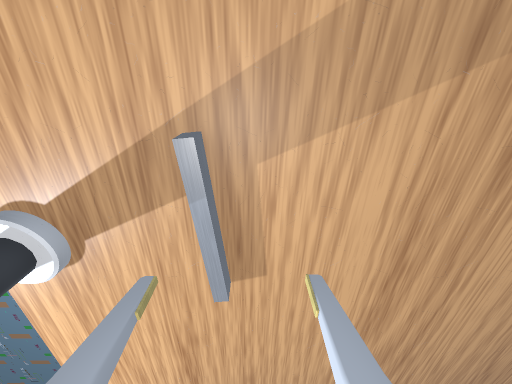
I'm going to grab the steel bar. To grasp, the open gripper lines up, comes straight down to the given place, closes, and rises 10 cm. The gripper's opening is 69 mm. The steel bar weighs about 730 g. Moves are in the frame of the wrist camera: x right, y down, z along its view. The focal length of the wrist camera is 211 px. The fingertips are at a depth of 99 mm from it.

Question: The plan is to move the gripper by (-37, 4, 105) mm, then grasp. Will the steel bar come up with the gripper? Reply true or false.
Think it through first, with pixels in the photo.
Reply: Open fingertips: (170, 238) and (241, 237)
Their height above the table: 33 mm
Way in: clear.
Between the pads: nothing. They close 5 mm short of it.
Answer: false

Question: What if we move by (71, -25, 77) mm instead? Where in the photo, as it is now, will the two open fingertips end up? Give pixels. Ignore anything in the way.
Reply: (286, 210) and (368, 209)

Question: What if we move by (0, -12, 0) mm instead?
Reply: (157, 252) and (305, 251)

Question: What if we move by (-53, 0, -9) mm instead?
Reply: (21, 287) and (185, 285)

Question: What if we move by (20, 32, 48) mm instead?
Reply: (218, 295) and (317, 294)

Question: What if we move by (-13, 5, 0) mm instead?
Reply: (128, 290) and (276, 288)

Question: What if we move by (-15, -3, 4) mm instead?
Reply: (132, 268) and (273, 267)

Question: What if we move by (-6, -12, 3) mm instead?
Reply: (147, 251) and (291, 249)

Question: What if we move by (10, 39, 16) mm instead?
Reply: (189, 338) and (316, 336)
